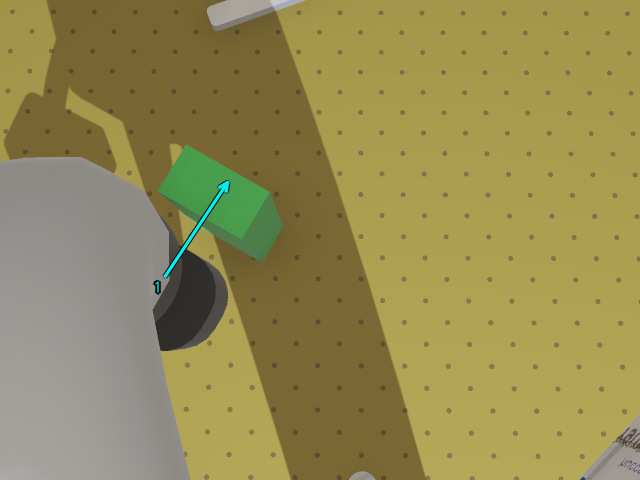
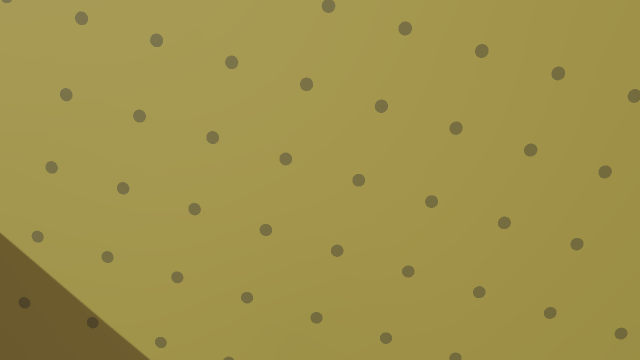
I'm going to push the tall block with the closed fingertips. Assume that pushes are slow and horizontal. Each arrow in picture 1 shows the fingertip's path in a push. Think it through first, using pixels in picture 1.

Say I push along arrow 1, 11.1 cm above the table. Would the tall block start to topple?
Center of mass: (229, 211)
Path: (165, 276) to (227, 182)
The push is 11.1 cm up, and the edge of the base is 1.4 cm past the center of mass.
Tipping takes table friction over about 0.1, and most tables have more.
Answer: Yes
